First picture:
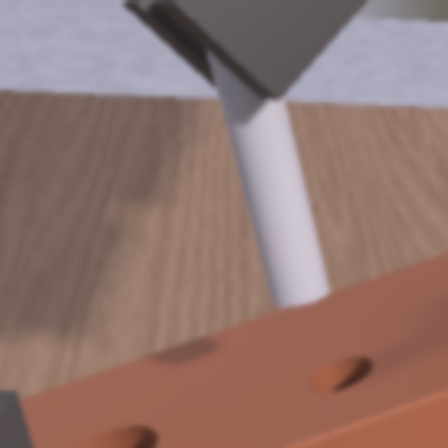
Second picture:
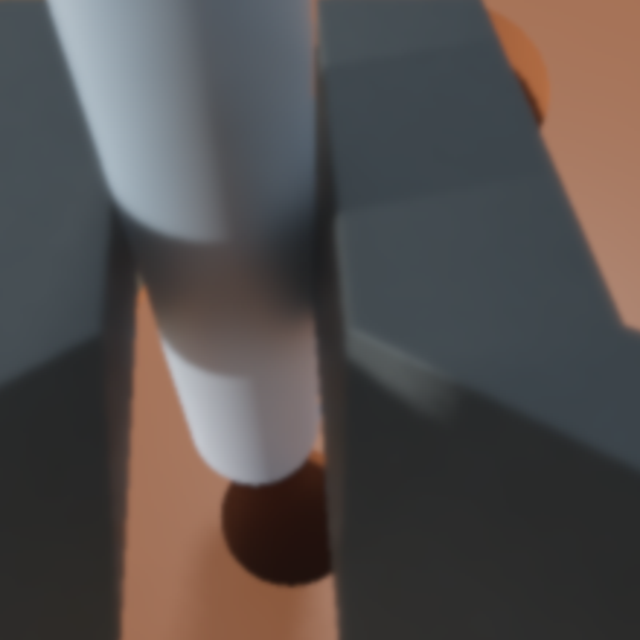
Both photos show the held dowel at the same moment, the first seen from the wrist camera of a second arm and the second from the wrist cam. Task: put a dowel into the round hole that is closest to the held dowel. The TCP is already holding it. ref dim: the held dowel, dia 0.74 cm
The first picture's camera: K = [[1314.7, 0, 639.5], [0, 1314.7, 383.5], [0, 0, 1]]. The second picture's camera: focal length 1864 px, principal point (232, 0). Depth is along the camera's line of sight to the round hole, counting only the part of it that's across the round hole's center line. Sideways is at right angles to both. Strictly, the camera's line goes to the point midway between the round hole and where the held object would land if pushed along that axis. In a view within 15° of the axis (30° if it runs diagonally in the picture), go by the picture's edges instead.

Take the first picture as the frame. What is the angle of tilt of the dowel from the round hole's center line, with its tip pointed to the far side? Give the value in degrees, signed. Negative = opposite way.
-4

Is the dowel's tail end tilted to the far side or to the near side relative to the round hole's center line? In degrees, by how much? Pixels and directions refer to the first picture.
far side, 4°

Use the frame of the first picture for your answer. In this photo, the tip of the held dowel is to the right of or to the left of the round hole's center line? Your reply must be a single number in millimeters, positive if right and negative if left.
-1.0

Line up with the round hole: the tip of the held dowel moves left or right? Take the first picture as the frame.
right

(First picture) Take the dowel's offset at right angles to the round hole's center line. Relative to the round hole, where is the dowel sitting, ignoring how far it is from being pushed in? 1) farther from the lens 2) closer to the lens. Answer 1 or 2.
2
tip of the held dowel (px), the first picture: (300, 296)
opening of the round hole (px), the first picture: (341, 374)
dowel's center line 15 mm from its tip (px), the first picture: (272, 183)
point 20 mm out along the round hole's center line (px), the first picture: (286, 243)
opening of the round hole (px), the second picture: (291, 515)
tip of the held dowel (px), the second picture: (255, 418)
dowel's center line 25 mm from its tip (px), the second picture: (235, 304)
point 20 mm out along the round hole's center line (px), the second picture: (271, 396)
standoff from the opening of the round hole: 13.3 mm
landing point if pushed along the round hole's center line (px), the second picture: (269, 494)
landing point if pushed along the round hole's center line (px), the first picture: (336, 382)

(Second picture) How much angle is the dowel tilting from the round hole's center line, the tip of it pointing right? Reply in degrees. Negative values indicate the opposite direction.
0
